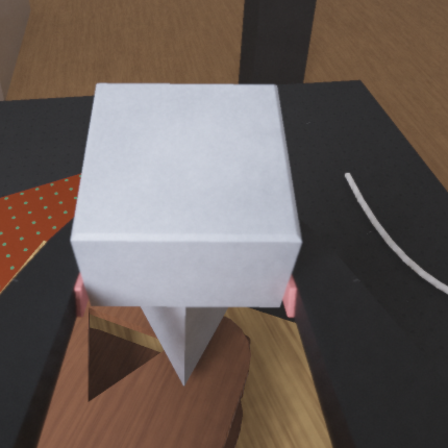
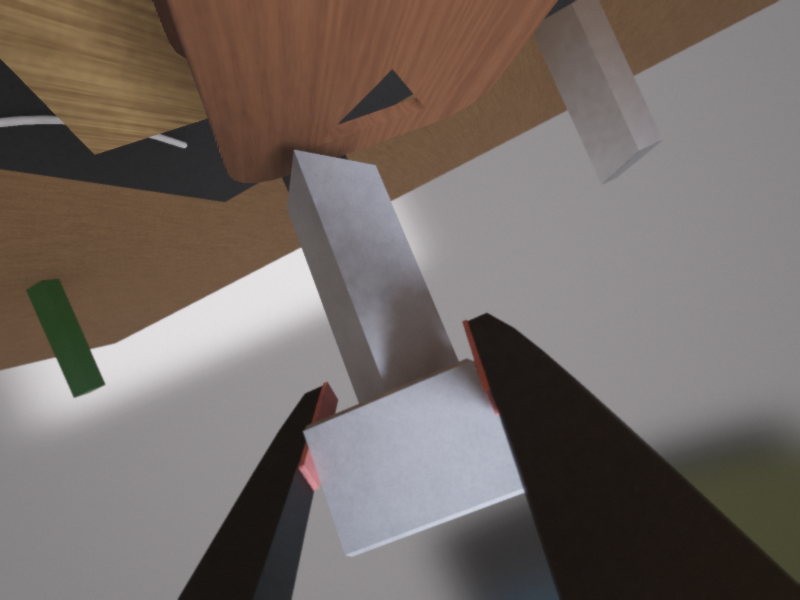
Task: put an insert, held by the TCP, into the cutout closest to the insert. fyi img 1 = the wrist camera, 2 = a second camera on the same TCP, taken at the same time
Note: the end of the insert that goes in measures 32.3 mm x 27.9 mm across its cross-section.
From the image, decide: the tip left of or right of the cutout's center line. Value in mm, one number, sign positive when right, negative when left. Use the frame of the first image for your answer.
24.1

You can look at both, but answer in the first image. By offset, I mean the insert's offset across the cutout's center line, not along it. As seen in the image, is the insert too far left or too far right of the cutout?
Too far right

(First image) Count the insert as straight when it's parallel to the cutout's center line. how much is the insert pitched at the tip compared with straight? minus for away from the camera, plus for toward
-12°

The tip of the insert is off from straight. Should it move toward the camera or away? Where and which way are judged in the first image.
toward

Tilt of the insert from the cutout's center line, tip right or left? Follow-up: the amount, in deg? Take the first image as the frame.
right, 1°

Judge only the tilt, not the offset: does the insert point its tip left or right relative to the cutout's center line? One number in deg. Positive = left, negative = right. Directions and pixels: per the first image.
-1

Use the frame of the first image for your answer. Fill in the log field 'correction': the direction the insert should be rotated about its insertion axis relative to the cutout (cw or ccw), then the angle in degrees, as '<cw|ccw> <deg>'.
cw 22

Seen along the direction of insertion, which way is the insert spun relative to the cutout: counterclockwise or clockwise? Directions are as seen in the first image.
It's spun counterclockwise.
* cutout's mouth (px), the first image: [118, 347]
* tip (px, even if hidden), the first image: [184, 333]
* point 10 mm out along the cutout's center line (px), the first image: [116, 331]
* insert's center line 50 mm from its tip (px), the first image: [185, 265]
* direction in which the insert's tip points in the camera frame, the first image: [-0.01, 0.64, 0.77]
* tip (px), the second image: [318, 174]
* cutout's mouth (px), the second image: [377, 110]
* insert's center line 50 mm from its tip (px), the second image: [377, 324]
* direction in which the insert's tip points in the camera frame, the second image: [-0.37, -0.90, 0.23]
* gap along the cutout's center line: 9.0 mm
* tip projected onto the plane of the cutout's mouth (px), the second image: [306, 147]
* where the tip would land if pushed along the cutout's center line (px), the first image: [184, 347]

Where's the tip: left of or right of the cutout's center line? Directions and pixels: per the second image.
left

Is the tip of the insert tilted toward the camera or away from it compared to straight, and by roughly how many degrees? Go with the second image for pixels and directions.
Away from the camera, 12°
